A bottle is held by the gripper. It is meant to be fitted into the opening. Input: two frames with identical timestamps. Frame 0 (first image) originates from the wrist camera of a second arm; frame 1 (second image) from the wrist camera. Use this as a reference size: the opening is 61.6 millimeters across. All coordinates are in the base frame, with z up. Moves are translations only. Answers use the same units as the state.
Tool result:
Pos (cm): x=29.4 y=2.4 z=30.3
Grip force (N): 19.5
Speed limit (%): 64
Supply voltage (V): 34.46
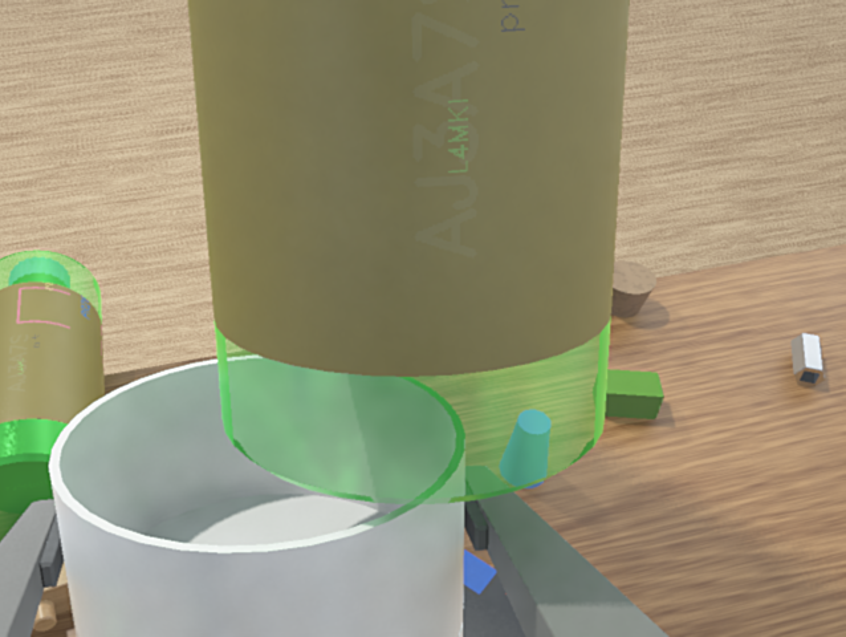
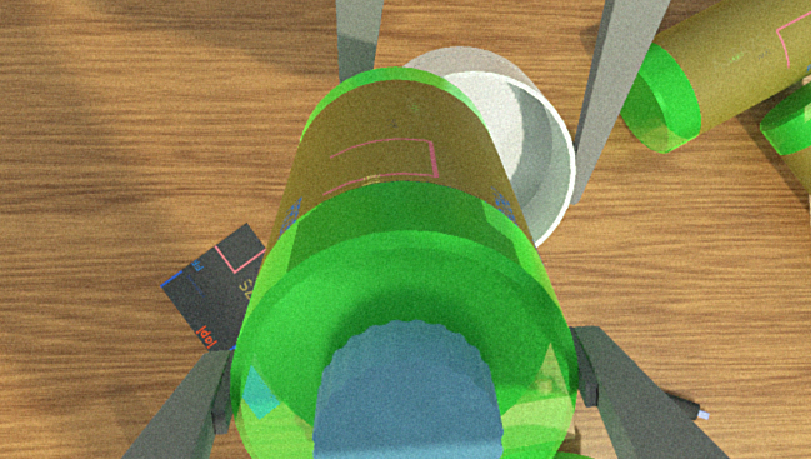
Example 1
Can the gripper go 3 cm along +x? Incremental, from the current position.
x=3.0 y=0.0 z=0.0
